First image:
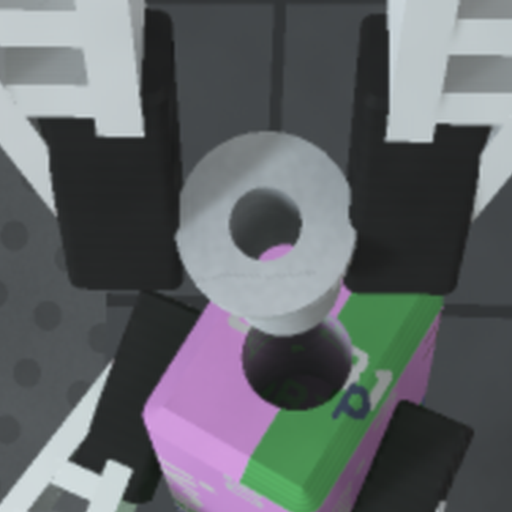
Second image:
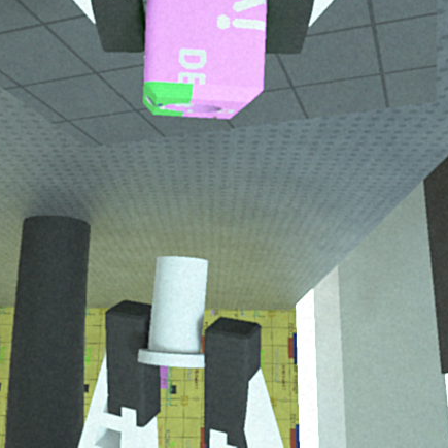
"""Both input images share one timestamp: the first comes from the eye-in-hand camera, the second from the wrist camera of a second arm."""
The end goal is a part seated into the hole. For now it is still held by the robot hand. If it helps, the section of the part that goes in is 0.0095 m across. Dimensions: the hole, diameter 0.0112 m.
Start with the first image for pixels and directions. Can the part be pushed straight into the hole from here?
Not yet. Swing the part's rear end 3 deg right and 11 deg to the far side, pivoting on its leading end. Move the part 0.7 mm right and 3.2 mm to the far side. Then push it straight in.
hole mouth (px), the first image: (297, 356)
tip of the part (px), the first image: (284, 276)
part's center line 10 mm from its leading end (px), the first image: (275, 250)
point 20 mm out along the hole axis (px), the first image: (293, 279)
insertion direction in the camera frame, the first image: [0.02, 0.15, 0.99]
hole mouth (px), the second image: (193, 108)
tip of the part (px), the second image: (182, 259)
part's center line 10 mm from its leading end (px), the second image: (177, 313)
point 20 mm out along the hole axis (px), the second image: (189, 212)
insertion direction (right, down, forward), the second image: [0.04, -1.00, -0.01]
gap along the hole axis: 28.6 mm
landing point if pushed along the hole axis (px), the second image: (188, 105)
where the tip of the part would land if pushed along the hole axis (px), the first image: (291, 388)
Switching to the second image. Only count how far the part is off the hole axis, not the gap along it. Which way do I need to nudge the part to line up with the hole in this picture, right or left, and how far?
Right, 0.9 mm
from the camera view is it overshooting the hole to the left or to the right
to the left
